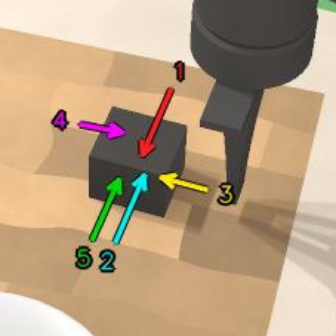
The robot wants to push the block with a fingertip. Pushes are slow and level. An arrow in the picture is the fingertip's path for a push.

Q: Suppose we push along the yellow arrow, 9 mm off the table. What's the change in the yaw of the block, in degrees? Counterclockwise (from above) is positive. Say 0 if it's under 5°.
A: 0
